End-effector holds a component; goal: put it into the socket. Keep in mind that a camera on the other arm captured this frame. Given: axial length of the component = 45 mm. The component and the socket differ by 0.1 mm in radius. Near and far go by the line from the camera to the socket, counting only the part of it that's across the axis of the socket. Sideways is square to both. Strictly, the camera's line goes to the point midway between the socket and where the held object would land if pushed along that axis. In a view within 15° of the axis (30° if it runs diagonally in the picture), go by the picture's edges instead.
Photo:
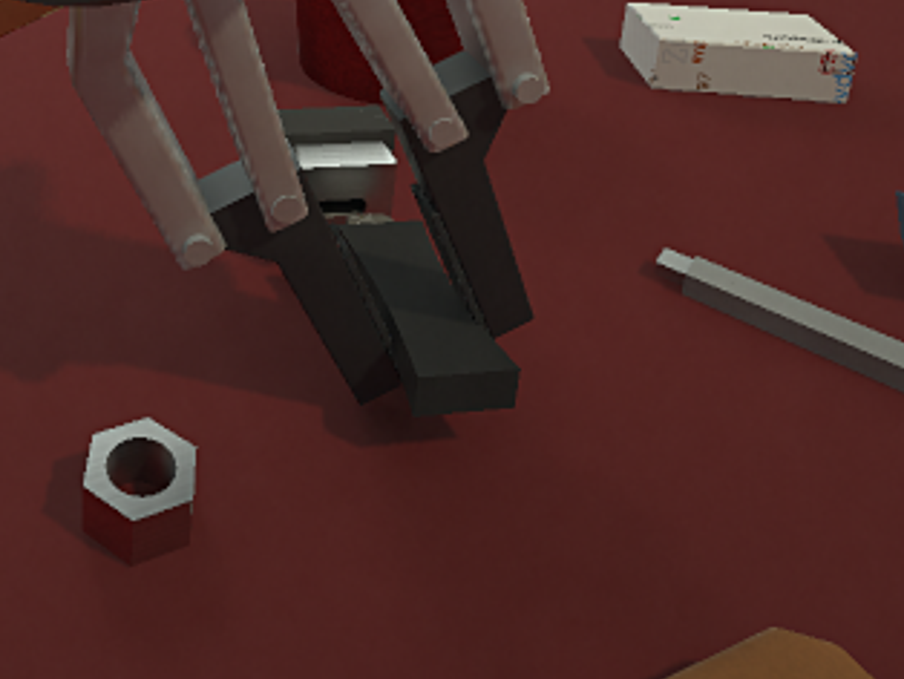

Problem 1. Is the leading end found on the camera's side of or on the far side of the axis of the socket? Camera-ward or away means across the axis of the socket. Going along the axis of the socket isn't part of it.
Far side
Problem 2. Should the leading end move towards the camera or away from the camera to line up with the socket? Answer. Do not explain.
Towards
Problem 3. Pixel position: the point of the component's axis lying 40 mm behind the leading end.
x=452, y=367
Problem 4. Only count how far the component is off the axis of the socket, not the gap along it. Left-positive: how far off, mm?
-4 mm
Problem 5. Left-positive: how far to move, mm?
4 mm
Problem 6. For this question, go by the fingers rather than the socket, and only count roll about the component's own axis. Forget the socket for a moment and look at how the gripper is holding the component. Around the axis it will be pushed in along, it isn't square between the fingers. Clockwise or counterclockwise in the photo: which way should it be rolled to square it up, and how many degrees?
counterclockwise, 26.5 degrees
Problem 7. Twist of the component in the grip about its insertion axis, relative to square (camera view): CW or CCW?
CW
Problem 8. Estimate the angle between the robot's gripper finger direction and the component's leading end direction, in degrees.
90.0 deg
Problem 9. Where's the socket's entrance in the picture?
x=338, y=208
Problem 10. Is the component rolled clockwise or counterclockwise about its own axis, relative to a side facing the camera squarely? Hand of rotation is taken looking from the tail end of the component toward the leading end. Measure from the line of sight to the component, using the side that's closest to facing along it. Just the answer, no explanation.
Clockwise
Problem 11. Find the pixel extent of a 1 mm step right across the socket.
4.9
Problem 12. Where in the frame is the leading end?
x=365, y=218
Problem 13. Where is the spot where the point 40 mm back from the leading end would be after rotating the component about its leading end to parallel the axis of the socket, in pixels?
x=452, y=367
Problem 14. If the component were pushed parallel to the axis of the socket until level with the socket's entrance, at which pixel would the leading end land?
x=358, y=206
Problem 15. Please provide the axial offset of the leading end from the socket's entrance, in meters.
0.004 m
